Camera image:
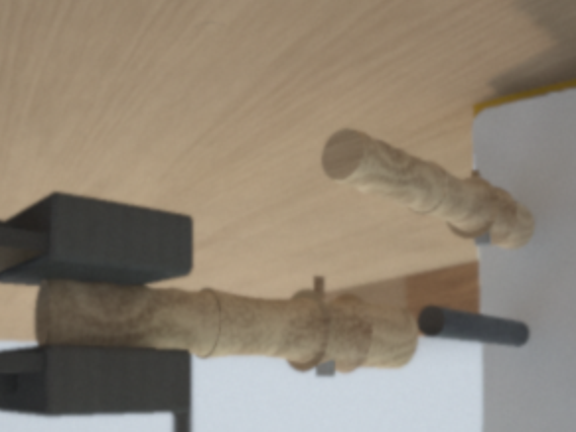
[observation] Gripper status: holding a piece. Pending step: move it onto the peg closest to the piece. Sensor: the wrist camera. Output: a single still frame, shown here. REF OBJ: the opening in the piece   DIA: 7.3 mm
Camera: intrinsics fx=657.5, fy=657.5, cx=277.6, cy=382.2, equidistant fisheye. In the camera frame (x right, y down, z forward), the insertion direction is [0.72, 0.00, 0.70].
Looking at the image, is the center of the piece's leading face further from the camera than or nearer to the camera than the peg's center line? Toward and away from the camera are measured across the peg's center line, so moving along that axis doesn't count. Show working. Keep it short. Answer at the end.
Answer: Leading end at x=397, y=337, peg at x=430, y=321
Gap along the axis ≈ 6.4 mm
Pushed straight on, it lands at x=414, y=339
Its miss has a component of 14.2 px further from the camera
Scale that way ≈ 4.0 px/mm
Offset = 14.2 / 4.0 = 3.6 mm
Answer: further

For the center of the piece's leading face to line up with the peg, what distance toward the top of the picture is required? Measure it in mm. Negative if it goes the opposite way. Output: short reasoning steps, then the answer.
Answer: Leading end at x=397, y=337, peg at x=430, y=321
Gap along the axis ≈ 6.4 mm
Pushed straight on, it lands at x=414, y=339
Its miss has a component of 19.9 px toward the bottom of the picture
Scale that way ≈ 4.82 px/mm
Offset = 19.9 / 4.82 = 4.1 mm
Answer: +4.1

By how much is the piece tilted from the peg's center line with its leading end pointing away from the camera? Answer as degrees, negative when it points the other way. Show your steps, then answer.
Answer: If it were straight, the piece would be seen about 36° from end-on
It's seen about 45° from end-on
Its rear end leans 45 - 36 = 9° further from the camera, so its leading end points nearer to the camera
Answer: -9

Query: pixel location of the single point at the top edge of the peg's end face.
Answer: x=432, y=305

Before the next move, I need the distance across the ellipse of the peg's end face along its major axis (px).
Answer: 33 px

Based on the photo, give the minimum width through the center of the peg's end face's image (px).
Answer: 27 px

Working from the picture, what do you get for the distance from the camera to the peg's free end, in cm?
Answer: 13.6 cm

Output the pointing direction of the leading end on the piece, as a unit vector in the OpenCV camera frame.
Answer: [0.82, 0.01, 0.57]

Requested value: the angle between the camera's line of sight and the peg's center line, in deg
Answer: 33 degrees
